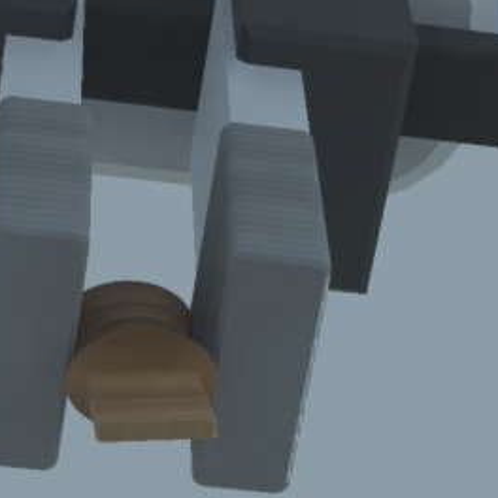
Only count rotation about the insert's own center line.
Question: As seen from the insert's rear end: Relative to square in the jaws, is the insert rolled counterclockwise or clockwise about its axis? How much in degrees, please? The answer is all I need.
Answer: clockwise, 7.8 degrees
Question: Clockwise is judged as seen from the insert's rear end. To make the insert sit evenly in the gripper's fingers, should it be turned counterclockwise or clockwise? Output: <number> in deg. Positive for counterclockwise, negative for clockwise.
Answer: 7.8
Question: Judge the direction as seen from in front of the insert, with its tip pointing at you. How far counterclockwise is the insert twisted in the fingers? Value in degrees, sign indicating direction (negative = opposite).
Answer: 7.8
